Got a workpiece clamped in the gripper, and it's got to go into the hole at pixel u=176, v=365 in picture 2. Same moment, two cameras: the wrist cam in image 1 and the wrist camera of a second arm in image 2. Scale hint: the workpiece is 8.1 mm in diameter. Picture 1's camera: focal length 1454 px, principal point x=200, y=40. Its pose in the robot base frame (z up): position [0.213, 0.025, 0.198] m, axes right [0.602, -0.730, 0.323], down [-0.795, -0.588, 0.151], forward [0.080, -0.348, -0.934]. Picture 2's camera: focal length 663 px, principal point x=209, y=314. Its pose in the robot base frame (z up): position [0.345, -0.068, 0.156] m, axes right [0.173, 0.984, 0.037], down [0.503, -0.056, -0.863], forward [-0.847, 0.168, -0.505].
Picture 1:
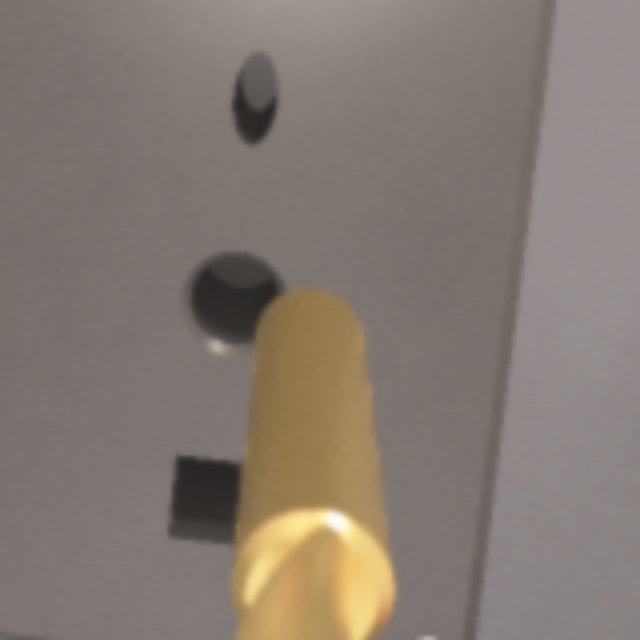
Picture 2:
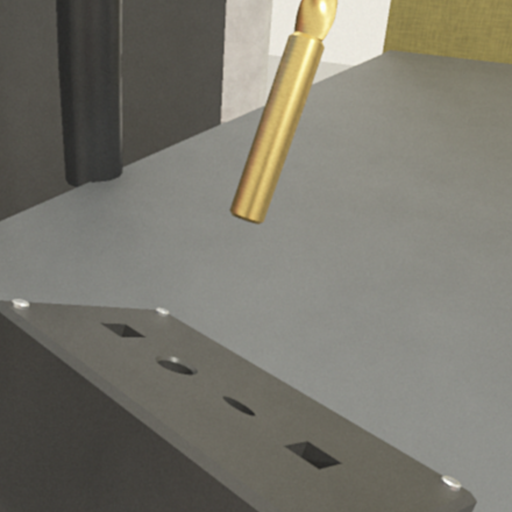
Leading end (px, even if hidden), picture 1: x=309, y=336
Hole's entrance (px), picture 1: x=235, y=303
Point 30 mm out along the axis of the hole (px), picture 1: x=218, y=408
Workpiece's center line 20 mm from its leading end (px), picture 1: x=310, y=438
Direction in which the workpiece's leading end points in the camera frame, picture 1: [0.07, -0.12, 0.99]
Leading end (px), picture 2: x=245, y=219
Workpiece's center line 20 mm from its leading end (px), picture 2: x=275, y=131
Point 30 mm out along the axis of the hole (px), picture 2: x=213, y=254
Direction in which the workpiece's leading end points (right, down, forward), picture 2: [-0.32, 0.92, 0.23]
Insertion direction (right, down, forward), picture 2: [-0.32, 0.92, 0.23]
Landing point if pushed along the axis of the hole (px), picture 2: x=188, y=385
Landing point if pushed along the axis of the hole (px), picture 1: x=308, y=209

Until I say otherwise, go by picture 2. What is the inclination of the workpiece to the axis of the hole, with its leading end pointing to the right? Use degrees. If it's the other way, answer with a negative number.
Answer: 0

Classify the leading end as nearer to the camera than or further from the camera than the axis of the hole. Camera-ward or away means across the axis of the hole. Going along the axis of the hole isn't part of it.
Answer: Nearer

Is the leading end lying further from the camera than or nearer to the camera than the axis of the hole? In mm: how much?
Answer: 12.2 mm nearer

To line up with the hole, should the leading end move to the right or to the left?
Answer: Left

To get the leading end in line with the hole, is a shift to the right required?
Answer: No

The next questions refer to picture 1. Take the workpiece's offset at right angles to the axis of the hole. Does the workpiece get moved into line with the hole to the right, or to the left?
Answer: left

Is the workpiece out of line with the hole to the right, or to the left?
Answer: right

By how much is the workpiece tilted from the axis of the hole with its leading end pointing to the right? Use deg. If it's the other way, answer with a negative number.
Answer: 0
